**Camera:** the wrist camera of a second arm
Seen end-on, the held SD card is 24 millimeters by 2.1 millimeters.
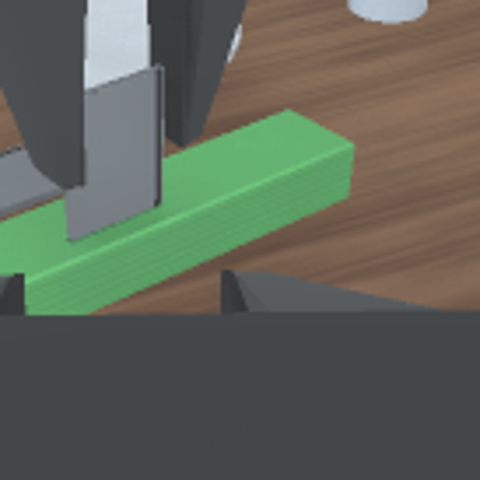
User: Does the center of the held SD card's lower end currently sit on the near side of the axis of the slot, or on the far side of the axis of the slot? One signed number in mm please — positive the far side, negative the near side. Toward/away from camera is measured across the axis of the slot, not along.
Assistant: 0
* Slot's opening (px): [115, 220]
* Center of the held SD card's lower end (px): [115, 220]
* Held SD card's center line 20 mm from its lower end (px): [114, 136]
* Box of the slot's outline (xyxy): [64, 199, 163, 242]
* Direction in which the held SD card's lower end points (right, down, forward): [0.04, 0.76, 0.64]

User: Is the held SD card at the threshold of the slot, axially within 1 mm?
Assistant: Yes
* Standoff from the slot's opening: 0 mm
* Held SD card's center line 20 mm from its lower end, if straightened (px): [114, 136]
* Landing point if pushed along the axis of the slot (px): [115, 221]
